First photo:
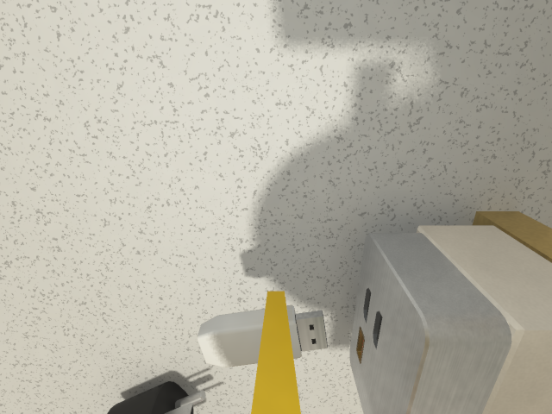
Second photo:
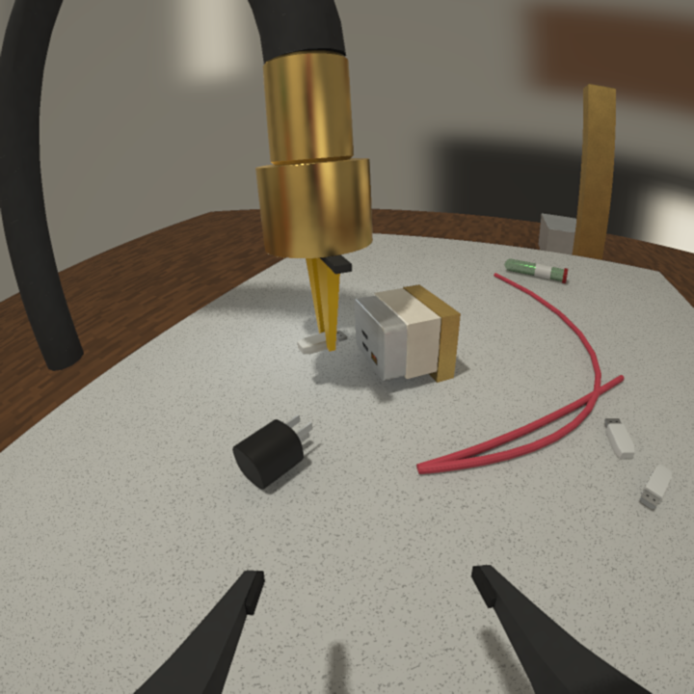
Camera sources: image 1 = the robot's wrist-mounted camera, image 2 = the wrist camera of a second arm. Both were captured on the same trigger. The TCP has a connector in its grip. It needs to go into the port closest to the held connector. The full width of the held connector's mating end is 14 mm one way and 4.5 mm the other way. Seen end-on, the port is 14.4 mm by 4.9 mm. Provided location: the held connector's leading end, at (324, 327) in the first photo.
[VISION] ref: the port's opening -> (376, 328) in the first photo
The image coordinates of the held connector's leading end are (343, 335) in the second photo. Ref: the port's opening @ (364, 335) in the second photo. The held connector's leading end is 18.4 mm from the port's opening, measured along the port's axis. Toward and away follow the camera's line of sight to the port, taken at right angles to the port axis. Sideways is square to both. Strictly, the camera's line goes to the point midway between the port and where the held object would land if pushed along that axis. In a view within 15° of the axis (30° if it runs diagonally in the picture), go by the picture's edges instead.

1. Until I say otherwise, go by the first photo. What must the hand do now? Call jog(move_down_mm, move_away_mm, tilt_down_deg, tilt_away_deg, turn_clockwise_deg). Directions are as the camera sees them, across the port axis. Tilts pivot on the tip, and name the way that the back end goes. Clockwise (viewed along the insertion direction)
jog(0.3, 3.7, -7, -7, 0)
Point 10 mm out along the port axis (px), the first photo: (347, 328)
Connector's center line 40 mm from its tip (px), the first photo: (207, 343)
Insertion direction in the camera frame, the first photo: [1.00, 0.00, 0.00]
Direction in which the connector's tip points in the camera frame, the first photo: [0.99, -0.16, -0.06]
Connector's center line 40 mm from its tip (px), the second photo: (301, 347)
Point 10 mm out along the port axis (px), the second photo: (354, 337)
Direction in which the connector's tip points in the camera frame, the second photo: [0.88, -0.27, 0.39]
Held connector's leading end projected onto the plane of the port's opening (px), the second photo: (363, 331)
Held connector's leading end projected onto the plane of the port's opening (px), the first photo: (380, 327)
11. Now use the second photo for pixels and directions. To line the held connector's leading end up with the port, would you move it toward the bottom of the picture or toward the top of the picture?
Down
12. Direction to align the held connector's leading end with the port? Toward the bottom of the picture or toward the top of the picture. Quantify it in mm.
Down, 3.5 mm
